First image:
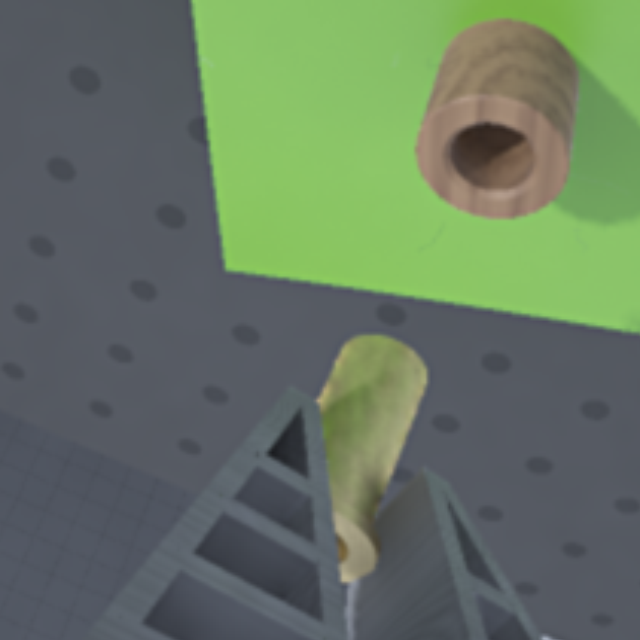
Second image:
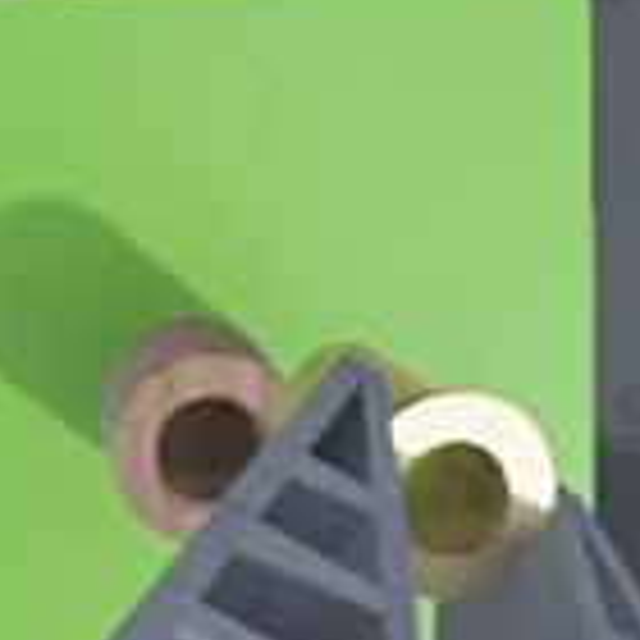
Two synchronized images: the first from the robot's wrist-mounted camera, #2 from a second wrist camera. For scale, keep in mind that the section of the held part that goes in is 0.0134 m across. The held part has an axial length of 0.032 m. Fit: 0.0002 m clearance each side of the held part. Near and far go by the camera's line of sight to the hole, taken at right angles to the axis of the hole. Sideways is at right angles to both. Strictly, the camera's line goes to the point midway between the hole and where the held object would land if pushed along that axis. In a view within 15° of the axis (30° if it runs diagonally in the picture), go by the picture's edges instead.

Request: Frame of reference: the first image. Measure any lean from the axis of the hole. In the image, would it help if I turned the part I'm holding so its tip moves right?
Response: No

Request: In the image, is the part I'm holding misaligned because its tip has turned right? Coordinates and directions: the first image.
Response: Yes

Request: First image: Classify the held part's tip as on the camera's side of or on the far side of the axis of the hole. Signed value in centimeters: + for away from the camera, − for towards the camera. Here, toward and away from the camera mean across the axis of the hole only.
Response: +1.47

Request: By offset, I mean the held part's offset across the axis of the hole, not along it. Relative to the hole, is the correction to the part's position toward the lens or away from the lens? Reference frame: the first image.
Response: Toward the lens
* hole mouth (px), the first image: (491, 161)
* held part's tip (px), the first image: (383, 367)
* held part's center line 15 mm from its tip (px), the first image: (351, 443)
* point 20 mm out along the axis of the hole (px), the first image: (473, 241)
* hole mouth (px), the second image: (211, 452)
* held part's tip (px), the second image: (344, 406)
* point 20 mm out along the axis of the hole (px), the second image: (232, 498)
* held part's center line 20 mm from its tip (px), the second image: (406, 459)
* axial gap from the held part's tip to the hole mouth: 3.54 cm
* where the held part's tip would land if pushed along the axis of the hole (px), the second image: (289, 338)
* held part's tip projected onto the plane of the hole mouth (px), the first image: (425, 215)
